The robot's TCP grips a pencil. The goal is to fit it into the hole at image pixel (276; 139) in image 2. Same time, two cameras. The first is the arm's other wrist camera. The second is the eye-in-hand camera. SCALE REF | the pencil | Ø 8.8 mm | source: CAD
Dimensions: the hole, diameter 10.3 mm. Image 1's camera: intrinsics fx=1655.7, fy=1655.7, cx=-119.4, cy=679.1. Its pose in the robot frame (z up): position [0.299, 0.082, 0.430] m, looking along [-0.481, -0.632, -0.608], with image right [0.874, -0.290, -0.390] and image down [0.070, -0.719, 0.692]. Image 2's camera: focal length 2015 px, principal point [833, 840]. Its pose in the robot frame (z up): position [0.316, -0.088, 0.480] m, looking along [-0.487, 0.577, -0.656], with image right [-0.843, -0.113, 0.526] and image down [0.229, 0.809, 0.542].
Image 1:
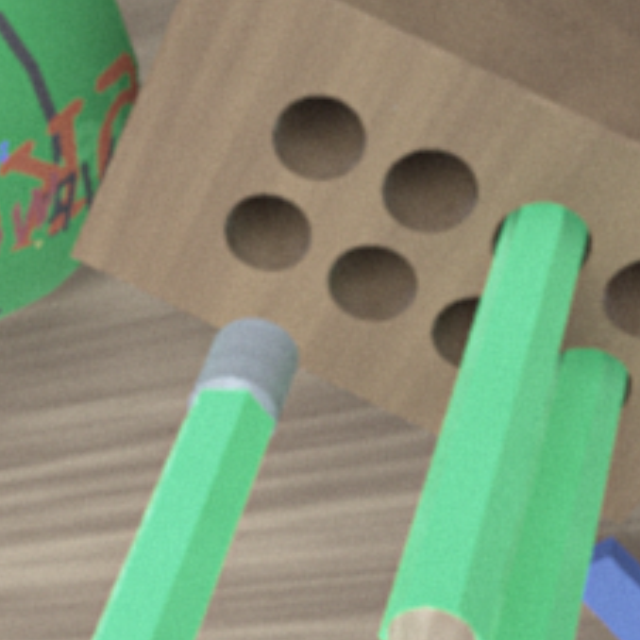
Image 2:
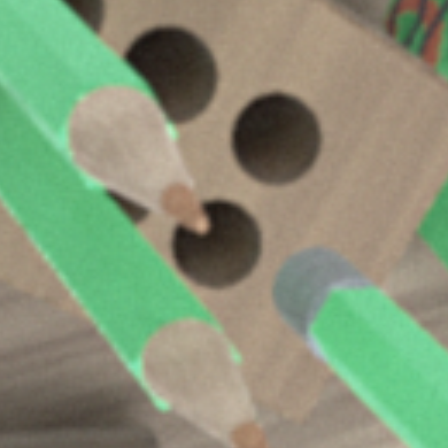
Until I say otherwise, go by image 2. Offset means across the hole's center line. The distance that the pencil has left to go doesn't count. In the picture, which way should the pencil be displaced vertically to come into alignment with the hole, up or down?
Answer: Up

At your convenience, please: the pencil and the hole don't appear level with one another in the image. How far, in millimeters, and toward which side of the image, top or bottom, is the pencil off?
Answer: Toward the bottom, 3.6 mm

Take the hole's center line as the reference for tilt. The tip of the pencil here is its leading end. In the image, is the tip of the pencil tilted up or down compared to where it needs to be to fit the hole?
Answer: down

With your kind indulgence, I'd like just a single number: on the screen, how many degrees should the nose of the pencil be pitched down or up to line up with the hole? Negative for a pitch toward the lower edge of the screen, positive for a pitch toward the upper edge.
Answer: +2°

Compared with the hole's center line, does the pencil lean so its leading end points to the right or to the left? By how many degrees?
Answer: 0 degrees
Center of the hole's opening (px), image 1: [267, 233]
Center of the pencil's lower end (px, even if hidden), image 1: [258, 349]
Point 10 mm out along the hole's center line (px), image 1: [245, 280]
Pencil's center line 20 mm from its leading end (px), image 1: [208, 475]
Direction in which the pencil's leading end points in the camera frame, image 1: [0.37, -0.71, 0.59]
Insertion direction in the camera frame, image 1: [0.39, -0.69, 0.61]
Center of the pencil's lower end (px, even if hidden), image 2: [312, 287]
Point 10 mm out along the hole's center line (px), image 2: [309, 168]
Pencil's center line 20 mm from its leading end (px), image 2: [386, 358]
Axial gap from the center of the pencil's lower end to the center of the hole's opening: 30.8 mm
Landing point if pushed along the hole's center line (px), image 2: [212, 185]
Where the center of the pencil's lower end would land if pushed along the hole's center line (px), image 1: [326, 192]

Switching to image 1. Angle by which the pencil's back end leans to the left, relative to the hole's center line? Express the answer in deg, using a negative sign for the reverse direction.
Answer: -1

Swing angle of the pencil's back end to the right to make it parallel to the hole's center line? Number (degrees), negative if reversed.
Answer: -1
